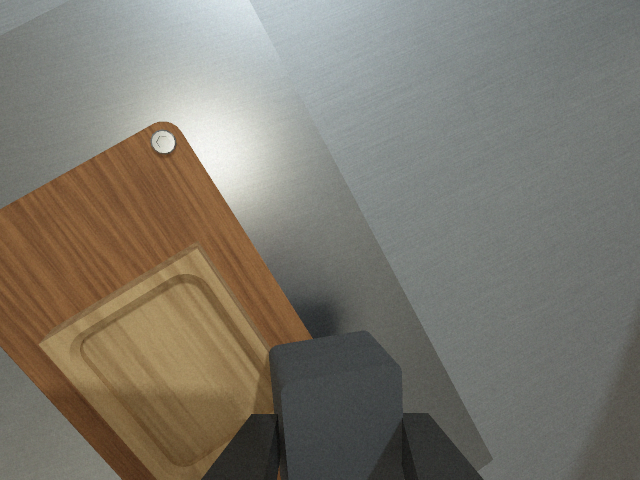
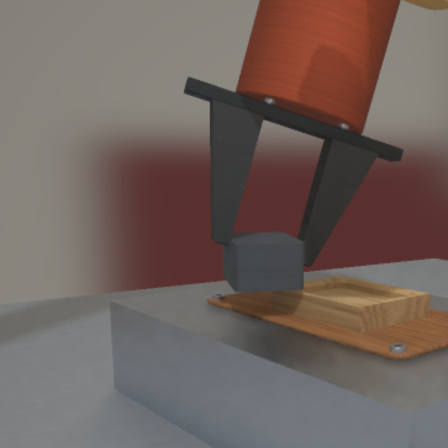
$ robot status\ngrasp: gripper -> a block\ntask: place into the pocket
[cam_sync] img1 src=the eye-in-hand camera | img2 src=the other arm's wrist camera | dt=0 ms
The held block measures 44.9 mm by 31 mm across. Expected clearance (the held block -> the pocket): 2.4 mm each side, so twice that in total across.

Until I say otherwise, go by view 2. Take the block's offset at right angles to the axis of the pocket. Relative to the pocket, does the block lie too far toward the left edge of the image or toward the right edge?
It lies too far toward the left edge.

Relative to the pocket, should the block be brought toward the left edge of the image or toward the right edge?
It should be brought toward the right edge.

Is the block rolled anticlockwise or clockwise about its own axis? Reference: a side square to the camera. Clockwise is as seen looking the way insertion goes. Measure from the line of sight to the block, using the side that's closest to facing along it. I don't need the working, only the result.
anticlockwise

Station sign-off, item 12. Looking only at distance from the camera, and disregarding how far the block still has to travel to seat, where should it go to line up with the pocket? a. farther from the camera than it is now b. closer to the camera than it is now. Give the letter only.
b

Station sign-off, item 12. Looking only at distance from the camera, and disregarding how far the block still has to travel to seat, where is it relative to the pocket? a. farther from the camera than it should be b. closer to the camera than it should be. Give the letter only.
a

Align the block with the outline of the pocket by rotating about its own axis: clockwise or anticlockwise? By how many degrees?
anticlockwise, 25.9°
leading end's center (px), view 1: (325, 406)
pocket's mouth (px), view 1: (185, 380)
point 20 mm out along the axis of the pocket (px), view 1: (181, 422)
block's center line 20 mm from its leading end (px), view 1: (345, 450)
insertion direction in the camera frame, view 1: [-0.25, -0.19, 0.95]
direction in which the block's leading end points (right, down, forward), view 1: [-0.25, -0.19, 0.95]
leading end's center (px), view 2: (261, 282)
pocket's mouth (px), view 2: (349, 289)
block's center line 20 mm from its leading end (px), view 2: (261, 240)
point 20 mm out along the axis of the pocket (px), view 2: (350, 247)
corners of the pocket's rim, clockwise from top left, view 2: (286, 286), (340, 278), (415, 293), (360, 303)
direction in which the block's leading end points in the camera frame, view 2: [-0.02, 0.98, 0.19]
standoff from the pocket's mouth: 2 mm
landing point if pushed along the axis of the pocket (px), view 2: (261, 287)
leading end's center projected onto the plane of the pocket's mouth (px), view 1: (323, 402)
